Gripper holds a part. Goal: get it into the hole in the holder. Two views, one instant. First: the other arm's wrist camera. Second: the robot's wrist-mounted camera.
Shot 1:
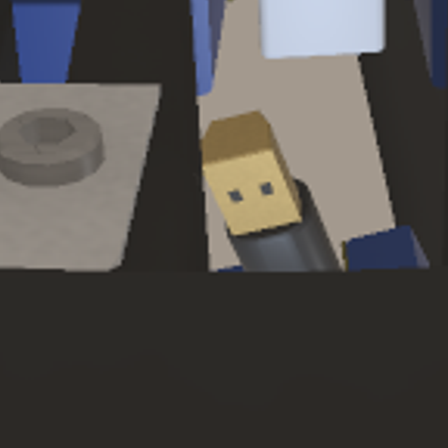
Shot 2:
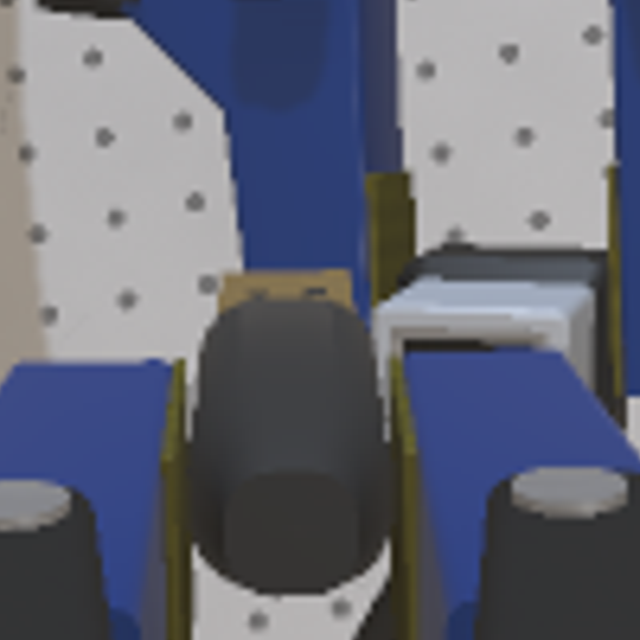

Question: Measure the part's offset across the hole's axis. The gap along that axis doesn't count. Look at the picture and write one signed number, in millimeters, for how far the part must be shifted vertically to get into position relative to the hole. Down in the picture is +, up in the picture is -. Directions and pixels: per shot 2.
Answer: +6 mm
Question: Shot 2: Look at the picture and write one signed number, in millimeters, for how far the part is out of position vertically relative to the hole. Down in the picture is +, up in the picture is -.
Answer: -6 mm
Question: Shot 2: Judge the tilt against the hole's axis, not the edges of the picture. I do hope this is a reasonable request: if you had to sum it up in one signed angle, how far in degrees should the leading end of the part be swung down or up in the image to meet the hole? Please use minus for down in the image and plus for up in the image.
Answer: -6°
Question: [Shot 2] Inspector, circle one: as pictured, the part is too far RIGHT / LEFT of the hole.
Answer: Left
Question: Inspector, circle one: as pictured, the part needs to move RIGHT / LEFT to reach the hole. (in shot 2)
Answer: Right
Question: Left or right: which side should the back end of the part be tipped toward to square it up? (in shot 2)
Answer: Left
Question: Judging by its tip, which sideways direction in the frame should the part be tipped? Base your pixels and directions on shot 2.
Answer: Right
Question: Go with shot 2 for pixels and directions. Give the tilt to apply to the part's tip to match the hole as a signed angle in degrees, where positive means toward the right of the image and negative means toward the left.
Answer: +15°
